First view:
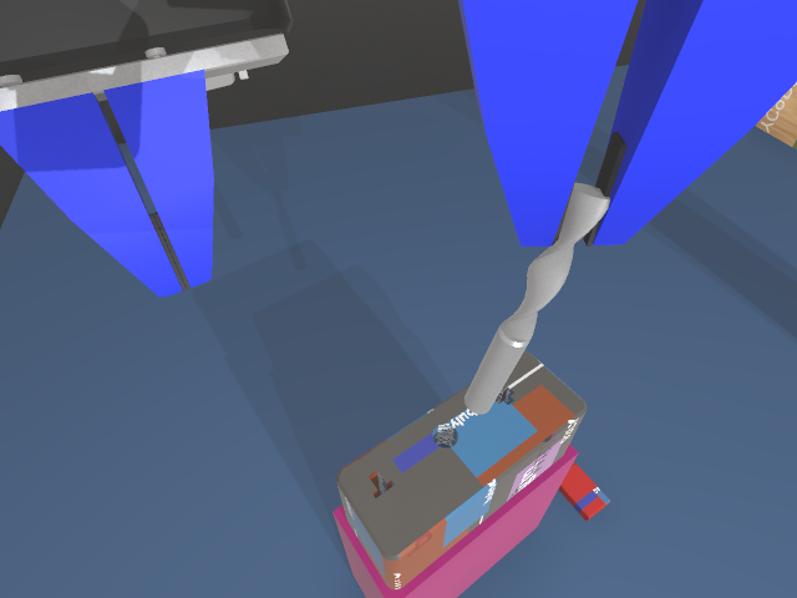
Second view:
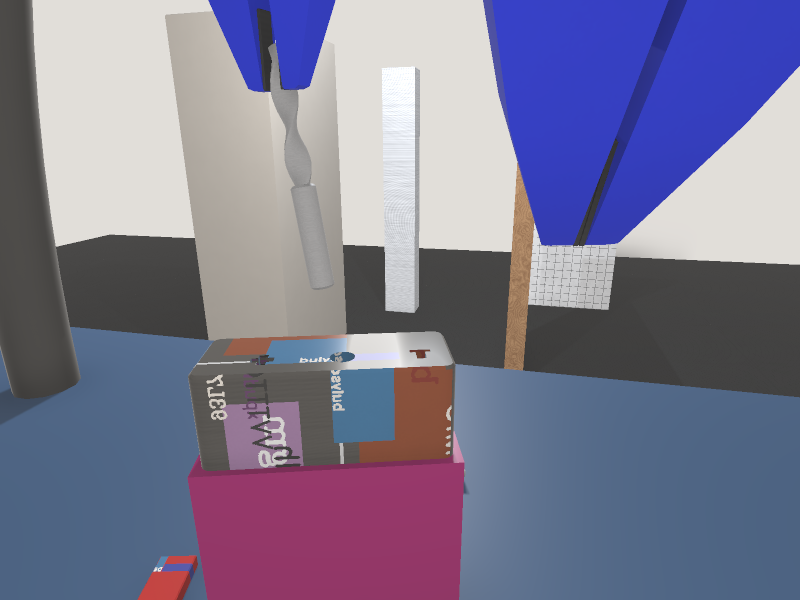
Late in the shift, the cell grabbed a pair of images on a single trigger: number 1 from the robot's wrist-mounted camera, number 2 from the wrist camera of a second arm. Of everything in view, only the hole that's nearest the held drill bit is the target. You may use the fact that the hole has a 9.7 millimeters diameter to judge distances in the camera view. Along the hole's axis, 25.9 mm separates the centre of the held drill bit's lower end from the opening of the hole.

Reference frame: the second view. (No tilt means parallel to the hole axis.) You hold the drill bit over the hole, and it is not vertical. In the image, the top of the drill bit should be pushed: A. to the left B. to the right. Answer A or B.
B
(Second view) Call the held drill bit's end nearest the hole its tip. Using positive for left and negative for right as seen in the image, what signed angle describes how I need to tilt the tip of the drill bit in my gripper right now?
8°
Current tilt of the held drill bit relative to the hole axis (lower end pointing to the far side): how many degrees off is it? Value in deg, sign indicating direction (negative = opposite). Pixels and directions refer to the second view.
-7
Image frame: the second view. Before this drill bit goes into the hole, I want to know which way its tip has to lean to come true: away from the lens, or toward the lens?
Away from the lens
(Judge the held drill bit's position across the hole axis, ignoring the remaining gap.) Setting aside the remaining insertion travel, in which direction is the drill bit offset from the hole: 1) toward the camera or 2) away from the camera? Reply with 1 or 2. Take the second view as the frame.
2
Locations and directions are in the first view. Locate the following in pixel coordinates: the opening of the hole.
x=445, y=435
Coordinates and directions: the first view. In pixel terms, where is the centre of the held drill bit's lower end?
x=476, y=403
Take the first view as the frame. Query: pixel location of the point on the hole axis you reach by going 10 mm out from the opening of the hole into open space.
x=446, y=422
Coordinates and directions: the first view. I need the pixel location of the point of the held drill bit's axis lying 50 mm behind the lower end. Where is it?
x=530, y=304
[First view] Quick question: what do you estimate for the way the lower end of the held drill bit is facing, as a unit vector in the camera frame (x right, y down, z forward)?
[-0.16, 0.67, 0.72]
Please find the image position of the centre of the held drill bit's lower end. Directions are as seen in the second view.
x=322, y=287
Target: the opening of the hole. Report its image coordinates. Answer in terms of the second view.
x=342, y=356
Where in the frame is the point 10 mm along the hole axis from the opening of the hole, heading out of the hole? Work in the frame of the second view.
x=341, y=332
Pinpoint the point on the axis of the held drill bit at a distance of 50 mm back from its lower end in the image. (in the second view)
x=296, y=152
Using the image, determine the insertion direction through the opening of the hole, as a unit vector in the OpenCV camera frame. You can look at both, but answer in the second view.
[0.01, 0.95, 0.31]
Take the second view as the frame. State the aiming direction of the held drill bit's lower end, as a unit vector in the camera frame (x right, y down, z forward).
[0.16, 0.96, 0.21]
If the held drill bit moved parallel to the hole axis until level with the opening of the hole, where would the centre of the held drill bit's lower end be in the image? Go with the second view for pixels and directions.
x=326, y=350
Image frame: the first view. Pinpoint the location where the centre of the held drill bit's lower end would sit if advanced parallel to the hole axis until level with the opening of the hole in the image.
x=470, y=439
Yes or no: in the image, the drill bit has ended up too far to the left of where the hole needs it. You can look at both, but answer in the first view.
No
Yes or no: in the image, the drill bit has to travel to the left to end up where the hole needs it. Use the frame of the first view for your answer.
Yes
